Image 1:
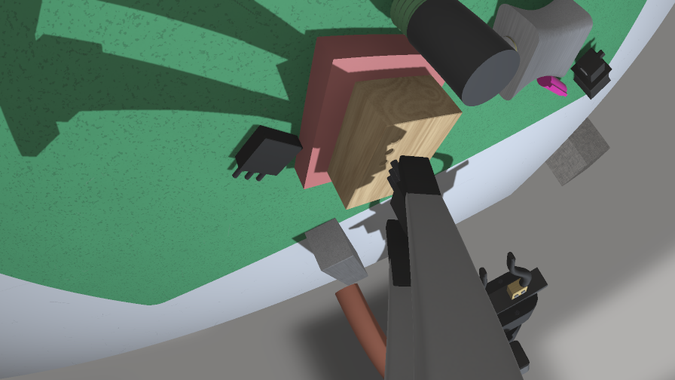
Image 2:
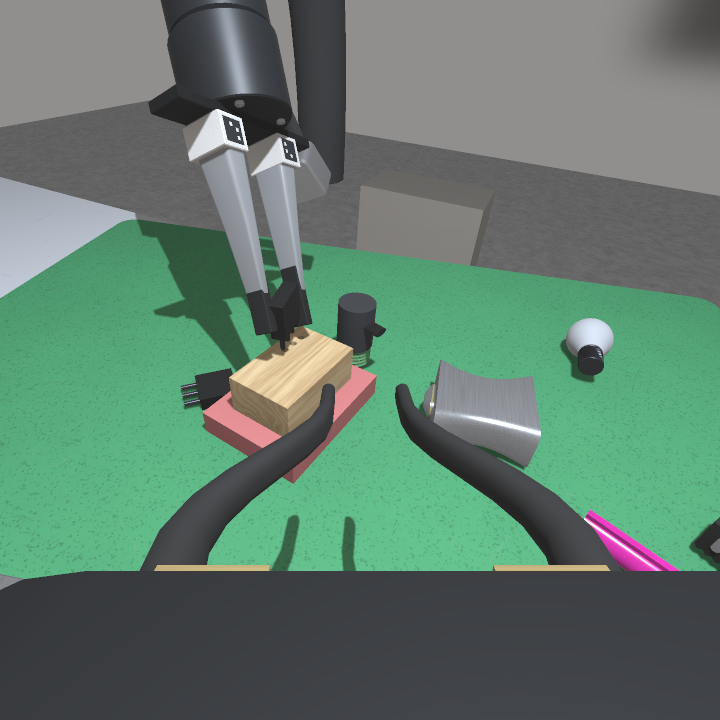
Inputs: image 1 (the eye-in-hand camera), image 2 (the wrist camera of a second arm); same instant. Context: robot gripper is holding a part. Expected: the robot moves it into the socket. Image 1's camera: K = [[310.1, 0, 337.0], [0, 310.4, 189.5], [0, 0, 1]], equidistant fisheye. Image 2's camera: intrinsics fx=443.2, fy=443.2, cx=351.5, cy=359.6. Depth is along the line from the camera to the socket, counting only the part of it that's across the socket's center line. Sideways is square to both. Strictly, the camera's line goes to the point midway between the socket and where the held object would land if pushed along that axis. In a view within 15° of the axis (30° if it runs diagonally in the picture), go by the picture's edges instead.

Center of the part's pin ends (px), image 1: (391, 169)
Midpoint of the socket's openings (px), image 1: (389, 152)
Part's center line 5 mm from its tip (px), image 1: (396, 179)
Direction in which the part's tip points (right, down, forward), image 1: [-0.40, -0.85, 0.34]
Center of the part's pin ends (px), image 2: (287, 339)
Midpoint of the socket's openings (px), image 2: (293, 343)
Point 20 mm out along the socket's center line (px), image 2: (292, 316)
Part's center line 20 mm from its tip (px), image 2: (284, 313)
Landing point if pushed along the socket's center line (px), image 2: (287, 346)
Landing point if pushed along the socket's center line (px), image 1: (385, 159)
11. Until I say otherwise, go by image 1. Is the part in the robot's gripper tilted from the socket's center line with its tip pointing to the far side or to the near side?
Near side
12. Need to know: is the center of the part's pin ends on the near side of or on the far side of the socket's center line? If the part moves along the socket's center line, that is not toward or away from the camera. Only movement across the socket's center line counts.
Far side
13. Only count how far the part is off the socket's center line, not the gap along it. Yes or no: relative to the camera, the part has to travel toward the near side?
Yes
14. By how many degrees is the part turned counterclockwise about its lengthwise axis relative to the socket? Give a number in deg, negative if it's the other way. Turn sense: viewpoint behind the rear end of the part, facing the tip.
+19
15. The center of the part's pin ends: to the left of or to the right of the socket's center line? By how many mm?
3 mm left
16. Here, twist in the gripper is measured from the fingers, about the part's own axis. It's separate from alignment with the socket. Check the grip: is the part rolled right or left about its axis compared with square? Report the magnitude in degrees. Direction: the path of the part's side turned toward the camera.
19 degrees left
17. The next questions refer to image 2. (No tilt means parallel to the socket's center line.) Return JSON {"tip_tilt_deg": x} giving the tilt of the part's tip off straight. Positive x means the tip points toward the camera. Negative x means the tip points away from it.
{"tip_tilt_deg": -4}
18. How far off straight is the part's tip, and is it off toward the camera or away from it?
4°, away from the camera
